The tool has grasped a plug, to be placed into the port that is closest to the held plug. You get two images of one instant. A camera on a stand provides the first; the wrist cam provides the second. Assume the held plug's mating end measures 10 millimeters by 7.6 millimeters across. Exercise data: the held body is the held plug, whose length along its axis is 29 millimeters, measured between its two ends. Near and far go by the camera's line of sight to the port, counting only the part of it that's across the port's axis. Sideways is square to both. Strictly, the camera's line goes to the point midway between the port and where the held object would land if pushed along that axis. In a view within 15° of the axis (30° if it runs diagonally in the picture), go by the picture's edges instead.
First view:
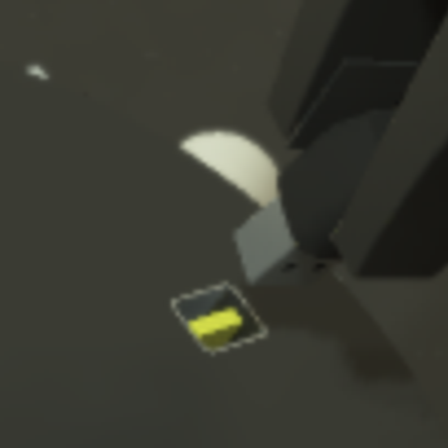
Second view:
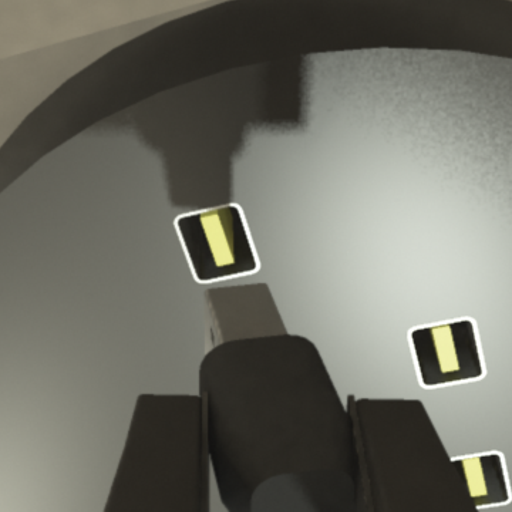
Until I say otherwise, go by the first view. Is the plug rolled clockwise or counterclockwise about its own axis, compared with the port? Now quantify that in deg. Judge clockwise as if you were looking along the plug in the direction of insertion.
16° clockwise

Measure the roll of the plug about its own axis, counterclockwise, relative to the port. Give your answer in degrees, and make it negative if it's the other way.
-16

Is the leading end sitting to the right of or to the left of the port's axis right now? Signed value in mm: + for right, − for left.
1

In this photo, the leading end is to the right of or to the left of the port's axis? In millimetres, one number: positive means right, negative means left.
1

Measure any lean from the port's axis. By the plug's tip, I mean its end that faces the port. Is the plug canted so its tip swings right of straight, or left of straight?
Left

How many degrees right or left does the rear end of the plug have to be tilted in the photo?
10° left.

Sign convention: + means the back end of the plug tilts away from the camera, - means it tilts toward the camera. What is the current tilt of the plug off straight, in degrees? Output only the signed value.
-5

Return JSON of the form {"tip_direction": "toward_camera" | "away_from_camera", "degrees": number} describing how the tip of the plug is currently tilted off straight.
{"tip_direction": "away_from_camera", "degrees": 5}

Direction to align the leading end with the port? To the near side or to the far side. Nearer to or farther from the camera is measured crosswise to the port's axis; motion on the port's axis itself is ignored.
Far side

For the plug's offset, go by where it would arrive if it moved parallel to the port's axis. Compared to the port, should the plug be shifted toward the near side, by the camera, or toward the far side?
Toward the far side, 2 mm.
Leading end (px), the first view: [271, 260]
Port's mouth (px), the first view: [218, 318]
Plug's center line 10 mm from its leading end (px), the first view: [317, 221]
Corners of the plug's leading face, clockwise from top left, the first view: [232, 232], [294, 235], [311, 288], [248, 286]
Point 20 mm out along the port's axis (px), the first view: [289, 218]
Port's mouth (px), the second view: [217, 244]
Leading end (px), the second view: [235, 319]
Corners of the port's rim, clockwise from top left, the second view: [175, 218], [237, 204], [258, 269], [198, 282]
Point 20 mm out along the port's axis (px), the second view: [217, 348]
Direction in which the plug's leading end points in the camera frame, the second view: [-0.11, -0.42, 0.90]
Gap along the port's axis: 14 mm
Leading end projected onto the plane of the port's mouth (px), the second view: [233, 247]
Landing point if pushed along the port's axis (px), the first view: [220, 331]
